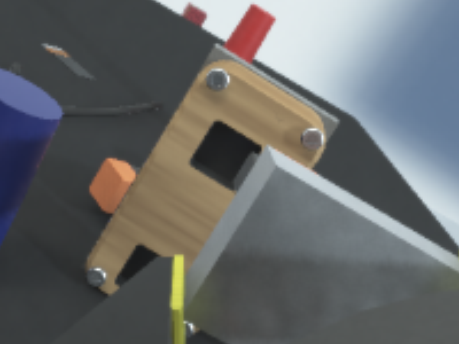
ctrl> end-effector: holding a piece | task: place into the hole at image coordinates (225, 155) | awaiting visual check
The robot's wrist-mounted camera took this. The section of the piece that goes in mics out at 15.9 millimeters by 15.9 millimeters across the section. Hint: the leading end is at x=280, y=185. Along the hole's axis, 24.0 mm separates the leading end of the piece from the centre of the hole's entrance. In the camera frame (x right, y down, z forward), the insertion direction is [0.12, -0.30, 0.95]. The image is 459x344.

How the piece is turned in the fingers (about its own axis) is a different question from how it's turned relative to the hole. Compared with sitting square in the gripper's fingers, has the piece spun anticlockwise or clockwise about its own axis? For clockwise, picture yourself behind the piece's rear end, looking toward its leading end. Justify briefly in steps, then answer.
Across its leading end, its midline runs from x=266, y=208 to x=295, y=162
Square in the fingers, that would run from x=280, y=212 to x=281, y=158
So it's rolled about 32° clockwise
Answer: clockwise

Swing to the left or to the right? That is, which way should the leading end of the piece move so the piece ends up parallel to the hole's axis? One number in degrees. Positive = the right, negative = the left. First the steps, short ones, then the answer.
Leading end at x=280, y=185
50 mm back along its center line: x=306, y=241
If it were straight, that would be at x=277, y=250
The difference has a component of 28.2 px to the right
At about 4.68 px/mm, that's 28.2 / 4.68 = 6.0 mm
Its rear end leans asin(6.0 / 50) = 7° that way, so its leading end points to the left
Answer: 7

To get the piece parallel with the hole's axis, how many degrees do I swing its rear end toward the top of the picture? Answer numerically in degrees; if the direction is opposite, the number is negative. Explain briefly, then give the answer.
Leading end at x=280, y=185
50 mm back along its center line: x=306, y=241
If it were straight, that would be at x=277, y=250
The difference has a component of 10.0 px toward the top of the picture
At about 4.35 px/mm, that's 10.0 / 4.35 = 2.3 mm
Its rear end leans asin(2.3 / 50) = 3° that way, so its leading end points toward the bottom of the picture
Answer: -3

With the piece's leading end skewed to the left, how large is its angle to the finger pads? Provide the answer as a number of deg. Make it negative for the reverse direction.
0

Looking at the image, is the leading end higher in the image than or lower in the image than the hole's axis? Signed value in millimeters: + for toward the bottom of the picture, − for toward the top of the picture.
1.8

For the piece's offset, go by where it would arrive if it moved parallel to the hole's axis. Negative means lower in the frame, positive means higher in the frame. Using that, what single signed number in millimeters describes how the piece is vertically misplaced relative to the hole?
-1.8 mm

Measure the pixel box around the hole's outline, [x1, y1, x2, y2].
[189, 119, 262, 191]

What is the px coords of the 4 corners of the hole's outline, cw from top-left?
x=216, y=119, x=262, y=148, x=233, y=191, x=189, y=163

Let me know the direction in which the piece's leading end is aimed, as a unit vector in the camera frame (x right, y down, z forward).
[0.00, -0.26, 0.97]

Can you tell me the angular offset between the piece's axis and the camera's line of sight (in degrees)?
15

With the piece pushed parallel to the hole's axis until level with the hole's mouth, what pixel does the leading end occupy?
x=282, y=163

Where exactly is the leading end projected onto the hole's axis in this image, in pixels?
x=218, y=177
